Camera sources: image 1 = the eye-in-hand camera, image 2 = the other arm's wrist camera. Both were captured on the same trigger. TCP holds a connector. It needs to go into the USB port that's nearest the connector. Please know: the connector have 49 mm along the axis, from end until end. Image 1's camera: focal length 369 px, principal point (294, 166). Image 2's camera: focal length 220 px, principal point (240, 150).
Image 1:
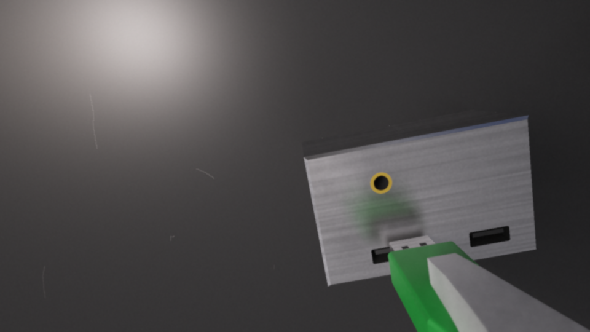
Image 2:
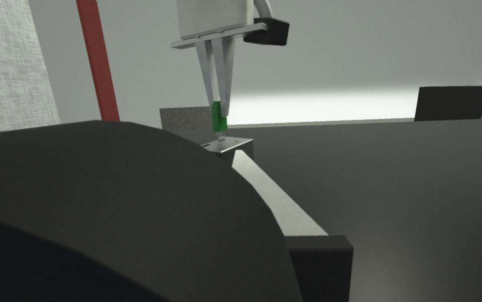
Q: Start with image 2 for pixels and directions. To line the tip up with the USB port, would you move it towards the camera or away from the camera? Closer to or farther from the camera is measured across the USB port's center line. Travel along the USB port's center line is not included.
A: away
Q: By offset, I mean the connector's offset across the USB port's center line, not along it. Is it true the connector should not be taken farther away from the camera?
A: No
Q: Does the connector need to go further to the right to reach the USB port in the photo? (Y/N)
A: Y
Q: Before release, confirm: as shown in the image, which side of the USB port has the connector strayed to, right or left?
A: Left
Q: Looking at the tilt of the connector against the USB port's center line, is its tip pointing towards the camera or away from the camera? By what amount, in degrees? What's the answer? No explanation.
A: away, 0.5 degrees
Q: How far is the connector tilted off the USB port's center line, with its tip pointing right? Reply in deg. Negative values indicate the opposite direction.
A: -0.3
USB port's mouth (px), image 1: (391, 253)
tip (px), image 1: (409, 245)
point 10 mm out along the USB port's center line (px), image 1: (400, 268)
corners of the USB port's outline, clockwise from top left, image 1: (370, 249), (410, 242), (412, 257), (373, 264)
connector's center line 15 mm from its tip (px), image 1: (426, 267)
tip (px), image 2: (221, 139)
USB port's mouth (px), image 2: (222, 140)
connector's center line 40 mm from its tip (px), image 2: (218, 108)
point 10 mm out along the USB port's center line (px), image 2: (221, 132)
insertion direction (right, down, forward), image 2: [0.05, 0.96, 0.27]
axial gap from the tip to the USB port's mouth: 2 mm
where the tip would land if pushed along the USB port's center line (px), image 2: (221, 141)
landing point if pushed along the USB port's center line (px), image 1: (407, 242)
